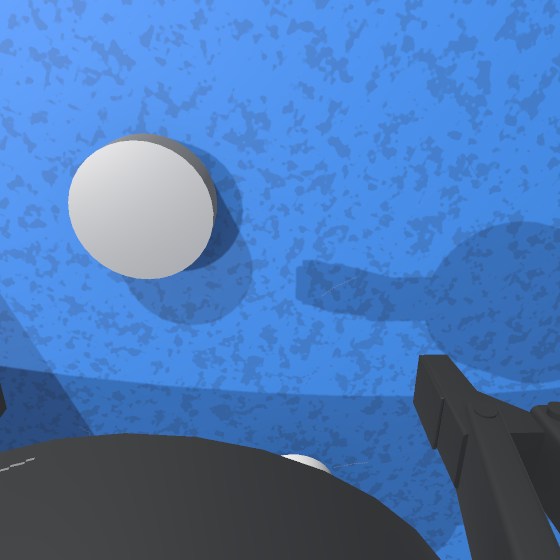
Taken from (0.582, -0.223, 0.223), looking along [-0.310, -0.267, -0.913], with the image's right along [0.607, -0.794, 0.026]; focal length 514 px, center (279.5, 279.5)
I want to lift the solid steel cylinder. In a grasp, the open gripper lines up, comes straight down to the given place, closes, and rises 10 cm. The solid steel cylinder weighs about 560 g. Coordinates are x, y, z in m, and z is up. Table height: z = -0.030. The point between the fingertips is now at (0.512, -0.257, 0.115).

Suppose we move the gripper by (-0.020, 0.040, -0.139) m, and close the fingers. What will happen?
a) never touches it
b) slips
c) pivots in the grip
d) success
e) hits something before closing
d

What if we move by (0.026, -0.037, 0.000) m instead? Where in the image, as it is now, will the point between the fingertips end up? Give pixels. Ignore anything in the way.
(388, 386)

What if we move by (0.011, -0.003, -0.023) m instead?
(248, 316)

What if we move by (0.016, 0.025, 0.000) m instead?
(159, 281)

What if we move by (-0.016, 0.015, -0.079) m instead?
(174, 272)

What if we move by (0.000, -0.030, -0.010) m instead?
(300, 412)

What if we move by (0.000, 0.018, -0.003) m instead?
(152, 339)

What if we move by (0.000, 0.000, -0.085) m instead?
(231, 257)
